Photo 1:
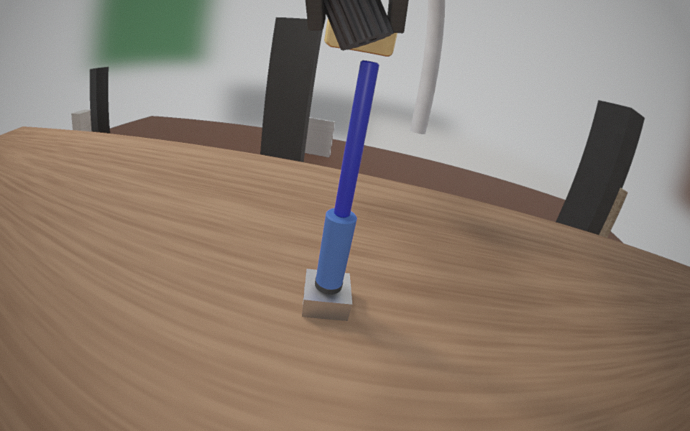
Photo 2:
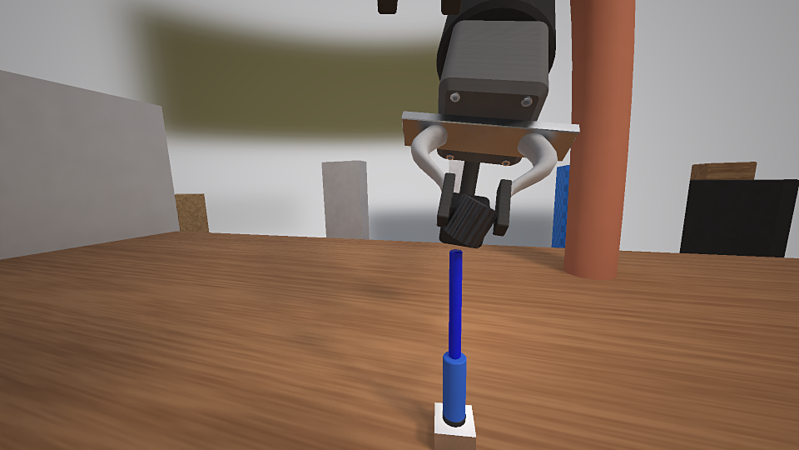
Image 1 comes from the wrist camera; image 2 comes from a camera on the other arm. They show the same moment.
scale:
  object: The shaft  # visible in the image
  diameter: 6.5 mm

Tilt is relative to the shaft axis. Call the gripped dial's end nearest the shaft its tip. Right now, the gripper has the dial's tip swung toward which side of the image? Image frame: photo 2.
Left
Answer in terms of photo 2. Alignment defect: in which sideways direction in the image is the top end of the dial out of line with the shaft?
Right
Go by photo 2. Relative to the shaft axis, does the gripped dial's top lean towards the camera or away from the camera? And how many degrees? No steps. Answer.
1° towards
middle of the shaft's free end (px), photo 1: (370, 61)
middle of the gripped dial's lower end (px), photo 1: (367, 41)
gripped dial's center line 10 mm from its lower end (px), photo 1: (357, 15)
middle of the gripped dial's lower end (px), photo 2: (460, 237)
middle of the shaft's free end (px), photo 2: (455, 250)
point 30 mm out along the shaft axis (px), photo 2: (456, 189)
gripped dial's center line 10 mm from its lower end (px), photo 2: (471, 219)
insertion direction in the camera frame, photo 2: [0.02, 0.99, 0.16]
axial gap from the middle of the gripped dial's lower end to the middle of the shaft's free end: 7.0 mm
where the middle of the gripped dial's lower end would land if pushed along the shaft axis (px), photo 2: (460, 251)
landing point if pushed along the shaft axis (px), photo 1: (364, 60)
